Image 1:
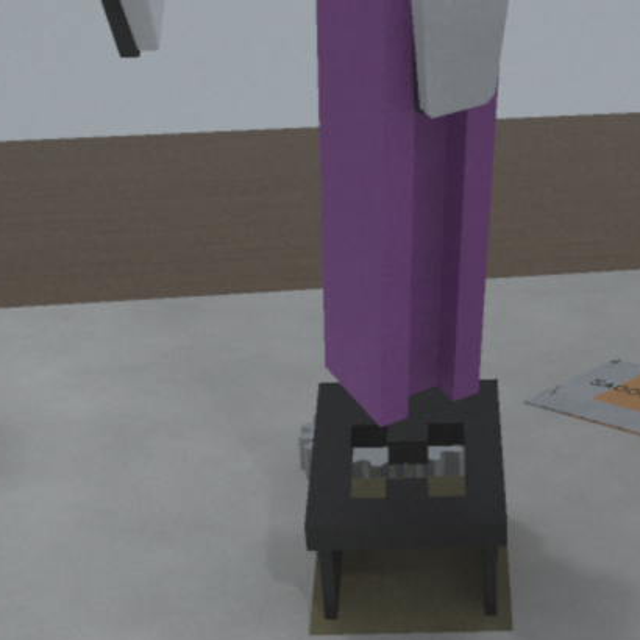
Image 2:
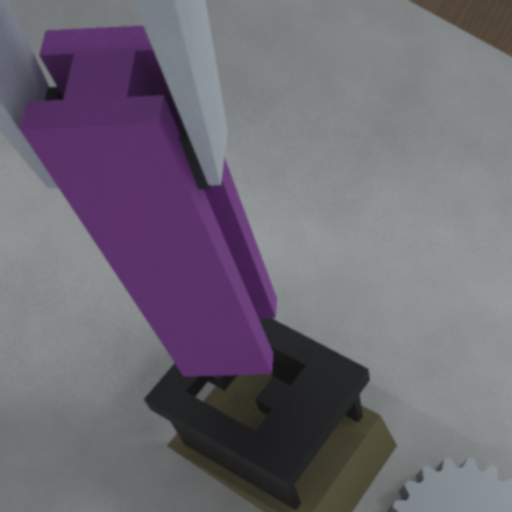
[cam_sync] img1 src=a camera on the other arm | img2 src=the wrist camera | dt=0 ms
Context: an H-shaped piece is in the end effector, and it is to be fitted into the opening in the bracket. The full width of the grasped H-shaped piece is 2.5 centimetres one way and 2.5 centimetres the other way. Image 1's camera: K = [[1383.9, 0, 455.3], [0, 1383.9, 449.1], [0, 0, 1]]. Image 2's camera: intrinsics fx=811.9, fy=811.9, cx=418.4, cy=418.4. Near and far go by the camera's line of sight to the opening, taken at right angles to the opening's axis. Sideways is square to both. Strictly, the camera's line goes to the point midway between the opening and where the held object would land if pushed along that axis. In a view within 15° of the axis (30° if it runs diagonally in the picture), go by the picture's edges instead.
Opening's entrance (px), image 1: [407, 459]
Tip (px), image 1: [401, 379]
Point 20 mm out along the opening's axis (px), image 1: [403, 390]
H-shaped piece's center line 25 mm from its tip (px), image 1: [402, 284]
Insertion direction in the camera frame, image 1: [0.02, 0.78, 0.63]
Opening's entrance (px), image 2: [246, 378]
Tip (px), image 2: [231, 336]
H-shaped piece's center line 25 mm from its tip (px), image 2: [206, 287]
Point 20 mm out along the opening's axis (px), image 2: [232, 343]
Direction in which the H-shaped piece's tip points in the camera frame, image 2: [0.05, 0.42, 0.91]
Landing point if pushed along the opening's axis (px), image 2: [247, 376]
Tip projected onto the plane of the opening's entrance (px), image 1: [405, 459]
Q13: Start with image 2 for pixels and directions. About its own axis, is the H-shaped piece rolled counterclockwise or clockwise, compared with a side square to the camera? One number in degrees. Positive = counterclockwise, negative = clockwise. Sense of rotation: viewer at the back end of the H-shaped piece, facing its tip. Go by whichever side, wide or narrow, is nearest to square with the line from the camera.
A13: -27
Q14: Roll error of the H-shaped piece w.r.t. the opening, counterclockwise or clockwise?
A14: Counterclockwise
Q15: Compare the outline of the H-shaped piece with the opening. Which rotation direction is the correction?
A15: Clockwise
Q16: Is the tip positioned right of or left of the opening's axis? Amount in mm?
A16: 0 mm
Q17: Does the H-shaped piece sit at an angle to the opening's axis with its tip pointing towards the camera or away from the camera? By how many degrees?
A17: 1° away
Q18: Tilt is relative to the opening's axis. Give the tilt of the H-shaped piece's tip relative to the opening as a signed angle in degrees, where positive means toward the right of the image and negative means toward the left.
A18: +3°
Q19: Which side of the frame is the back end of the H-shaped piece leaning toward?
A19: Left
